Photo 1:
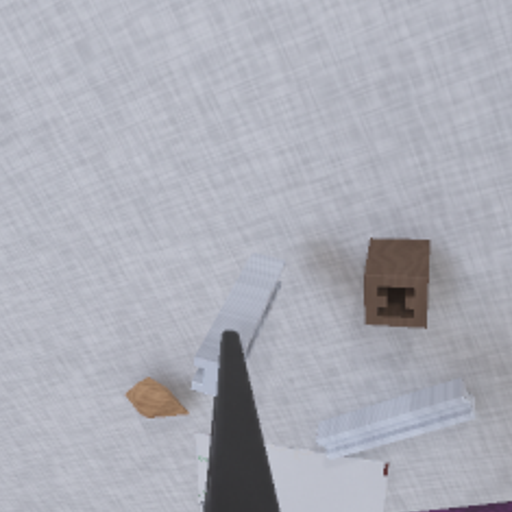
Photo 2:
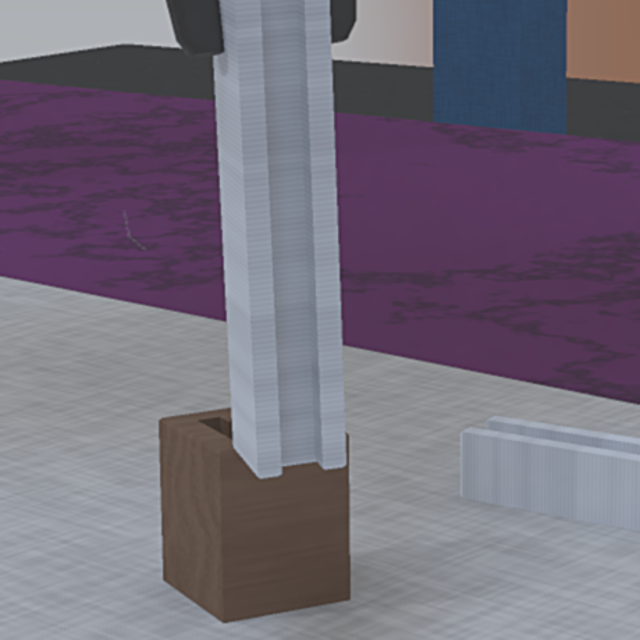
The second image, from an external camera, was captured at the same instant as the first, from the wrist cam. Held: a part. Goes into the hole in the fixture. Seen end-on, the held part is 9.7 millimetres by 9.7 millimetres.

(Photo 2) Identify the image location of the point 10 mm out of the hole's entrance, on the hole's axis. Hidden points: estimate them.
x=250, y=346

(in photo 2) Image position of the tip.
x=289, y=458

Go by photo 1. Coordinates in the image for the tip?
x=266, y=270

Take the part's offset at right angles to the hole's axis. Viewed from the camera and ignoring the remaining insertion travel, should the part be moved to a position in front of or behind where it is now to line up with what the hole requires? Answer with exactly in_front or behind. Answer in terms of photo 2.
behind

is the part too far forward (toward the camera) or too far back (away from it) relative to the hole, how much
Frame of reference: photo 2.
too far forward, 37.4 mm

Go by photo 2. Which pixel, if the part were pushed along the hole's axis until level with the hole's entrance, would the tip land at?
x=290, y=518

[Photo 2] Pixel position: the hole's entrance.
x=252, y=424

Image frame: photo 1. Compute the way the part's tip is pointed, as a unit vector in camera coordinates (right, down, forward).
[0.34, -0.46, 0.82]

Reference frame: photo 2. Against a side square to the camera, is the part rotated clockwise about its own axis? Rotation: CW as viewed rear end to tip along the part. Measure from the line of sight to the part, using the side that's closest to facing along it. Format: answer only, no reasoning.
No

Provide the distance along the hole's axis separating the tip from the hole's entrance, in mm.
6.8

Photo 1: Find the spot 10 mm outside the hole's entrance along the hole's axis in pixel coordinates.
x=393, y=322

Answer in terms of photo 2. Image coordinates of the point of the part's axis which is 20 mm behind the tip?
x=281, y=280

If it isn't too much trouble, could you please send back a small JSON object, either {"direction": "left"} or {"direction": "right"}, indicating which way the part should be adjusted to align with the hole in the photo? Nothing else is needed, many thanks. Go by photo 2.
{"direction": "left"}

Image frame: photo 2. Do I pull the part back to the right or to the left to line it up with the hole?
left

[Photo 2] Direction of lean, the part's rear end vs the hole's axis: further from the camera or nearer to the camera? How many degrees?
3.9° nearer

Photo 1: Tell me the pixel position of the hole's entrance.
x=395, y=302

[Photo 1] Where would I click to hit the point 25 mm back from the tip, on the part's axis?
x=244, y=315

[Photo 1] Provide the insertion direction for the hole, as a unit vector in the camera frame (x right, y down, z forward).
[0.29, -0.51, 0.81]

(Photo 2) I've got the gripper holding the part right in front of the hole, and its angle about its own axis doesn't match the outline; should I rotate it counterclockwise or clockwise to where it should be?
Rotate it 11.1° counterclockwise.

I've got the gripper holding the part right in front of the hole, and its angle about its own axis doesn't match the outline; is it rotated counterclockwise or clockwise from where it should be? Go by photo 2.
It's rotated 11.1° clockwise from where it should be.

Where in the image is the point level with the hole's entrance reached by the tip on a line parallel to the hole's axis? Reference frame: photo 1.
x=271, y=258

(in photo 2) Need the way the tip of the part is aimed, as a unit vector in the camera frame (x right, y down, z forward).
[0.07, 0.96, 0.29]

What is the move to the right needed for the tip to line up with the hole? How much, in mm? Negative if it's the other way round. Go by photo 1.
37.2
